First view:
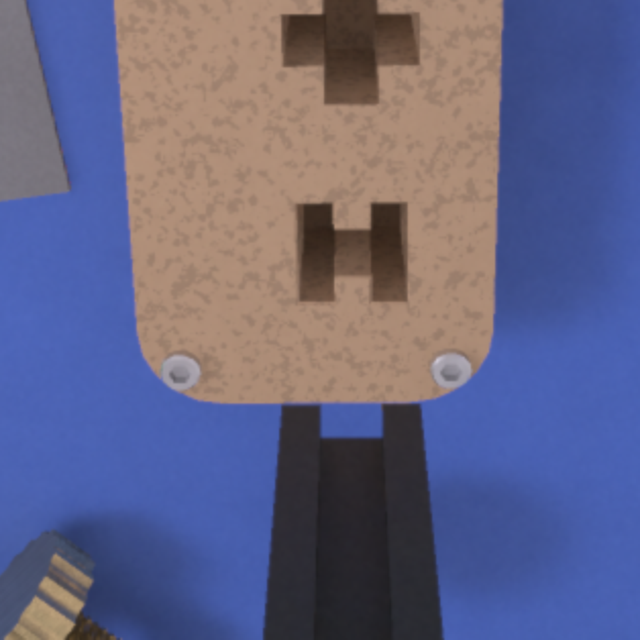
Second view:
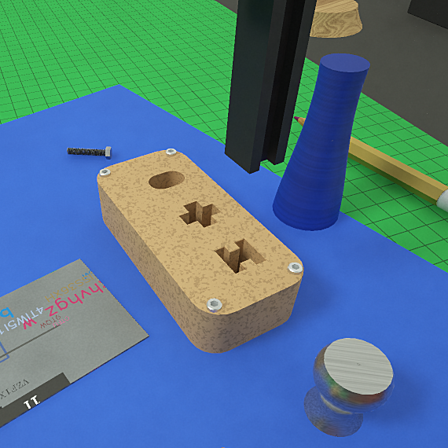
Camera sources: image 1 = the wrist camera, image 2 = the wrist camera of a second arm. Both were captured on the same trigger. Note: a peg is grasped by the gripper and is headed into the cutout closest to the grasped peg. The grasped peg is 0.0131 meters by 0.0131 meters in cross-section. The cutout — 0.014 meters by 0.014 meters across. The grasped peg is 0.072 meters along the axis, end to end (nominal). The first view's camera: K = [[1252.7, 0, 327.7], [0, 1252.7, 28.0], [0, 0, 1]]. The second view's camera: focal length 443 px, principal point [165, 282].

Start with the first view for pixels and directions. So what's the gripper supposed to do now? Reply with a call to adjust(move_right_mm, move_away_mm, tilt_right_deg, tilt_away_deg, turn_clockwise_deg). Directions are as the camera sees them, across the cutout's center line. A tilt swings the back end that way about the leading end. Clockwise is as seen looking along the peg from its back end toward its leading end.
adjust(0.4, 0.0, 0, 0, 0)
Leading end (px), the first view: [351, 457]
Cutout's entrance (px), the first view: [352, 254]
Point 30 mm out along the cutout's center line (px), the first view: [355, 391]
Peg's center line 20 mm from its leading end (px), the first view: [353, 614]
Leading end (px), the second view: [253, 159]
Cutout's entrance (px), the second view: [240, 254]
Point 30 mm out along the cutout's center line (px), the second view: [250, 189]
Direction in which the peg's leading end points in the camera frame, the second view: [0.02, 0.68, 0.73]
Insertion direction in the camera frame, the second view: [0.02, 0.68, 0.73]
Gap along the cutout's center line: 41.1 mm
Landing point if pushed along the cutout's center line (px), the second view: [239, 255]
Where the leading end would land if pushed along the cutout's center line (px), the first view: [349, 254]
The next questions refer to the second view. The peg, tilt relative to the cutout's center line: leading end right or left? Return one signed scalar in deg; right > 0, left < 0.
0
